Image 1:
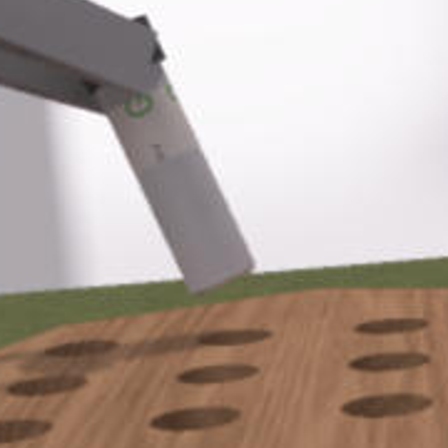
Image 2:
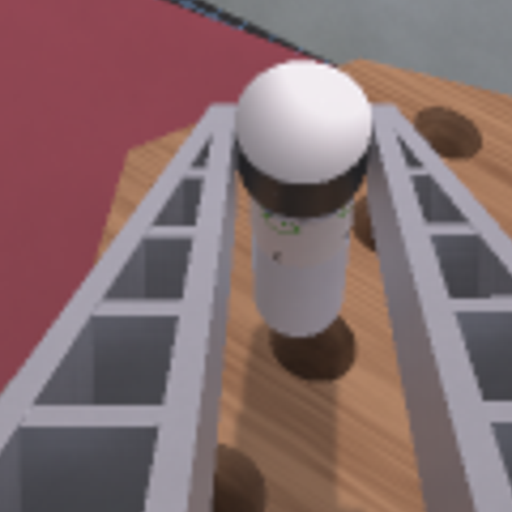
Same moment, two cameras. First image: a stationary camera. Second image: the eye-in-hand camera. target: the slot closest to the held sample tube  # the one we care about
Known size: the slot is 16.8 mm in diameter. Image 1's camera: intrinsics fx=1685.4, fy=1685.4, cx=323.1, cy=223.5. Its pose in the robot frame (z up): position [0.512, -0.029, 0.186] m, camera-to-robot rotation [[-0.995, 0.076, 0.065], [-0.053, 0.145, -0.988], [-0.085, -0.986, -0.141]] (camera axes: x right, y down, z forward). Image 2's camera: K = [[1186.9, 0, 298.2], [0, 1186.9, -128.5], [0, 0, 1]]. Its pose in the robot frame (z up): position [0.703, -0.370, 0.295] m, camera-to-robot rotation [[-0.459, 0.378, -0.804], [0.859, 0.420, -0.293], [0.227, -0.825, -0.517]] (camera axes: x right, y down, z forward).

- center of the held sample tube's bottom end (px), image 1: [225, 282]
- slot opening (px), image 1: [235, 337]
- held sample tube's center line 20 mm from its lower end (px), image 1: [187, 201]
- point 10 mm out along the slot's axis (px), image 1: [231, 293]
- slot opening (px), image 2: [312, 341]
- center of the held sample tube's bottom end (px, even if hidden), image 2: [298, 293]
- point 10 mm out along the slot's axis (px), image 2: [325, 307]
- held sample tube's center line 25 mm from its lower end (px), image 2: [300, 233]
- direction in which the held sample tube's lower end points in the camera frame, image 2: [-0.01, 0.66, 0.75]
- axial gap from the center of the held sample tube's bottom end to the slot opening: 11.6 mm
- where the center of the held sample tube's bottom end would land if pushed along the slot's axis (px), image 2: [284, 333]
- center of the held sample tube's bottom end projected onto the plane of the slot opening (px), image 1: [229, 333]
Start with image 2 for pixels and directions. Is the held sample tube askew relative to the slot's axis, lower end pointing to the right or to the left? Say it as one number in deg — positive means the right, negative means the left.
7
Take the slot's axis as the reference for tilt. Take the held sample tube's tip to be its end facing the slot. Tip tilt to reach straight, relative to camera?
20° toward the camera.
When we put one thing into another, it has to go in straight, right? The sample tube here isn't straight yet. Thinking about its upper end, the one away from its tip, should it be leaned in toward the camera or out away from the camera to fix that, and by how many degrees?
Out away from the camera, 20 degrees.
